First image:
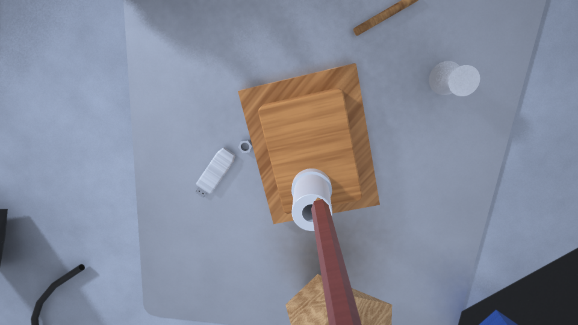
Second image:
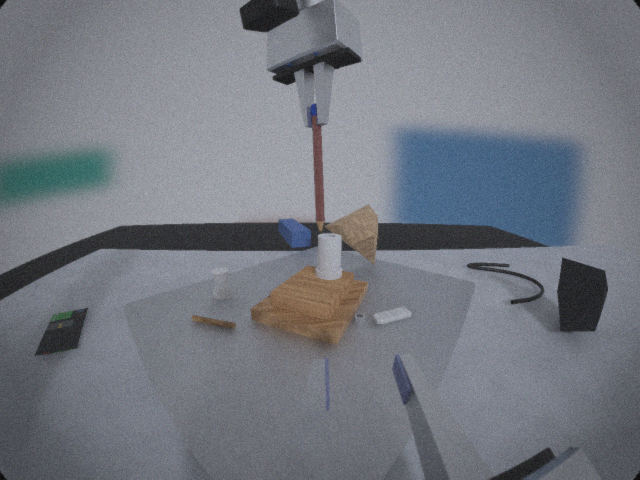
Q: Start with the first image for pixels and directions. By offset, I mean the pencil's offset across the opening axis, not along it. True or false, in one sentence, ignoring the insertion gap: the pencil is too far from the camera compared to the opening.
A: False, it is not too far from the camera.

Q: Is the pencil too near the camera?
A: Yes

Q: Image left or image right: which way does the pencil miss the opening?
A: Image right

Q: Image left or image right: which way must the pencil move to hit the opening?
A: Image left

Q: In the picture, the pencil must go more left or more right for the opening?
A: More left

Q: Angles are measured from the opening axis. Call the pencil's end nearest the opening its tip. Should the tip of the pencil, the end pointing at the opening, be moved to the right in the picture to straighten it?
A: Yes
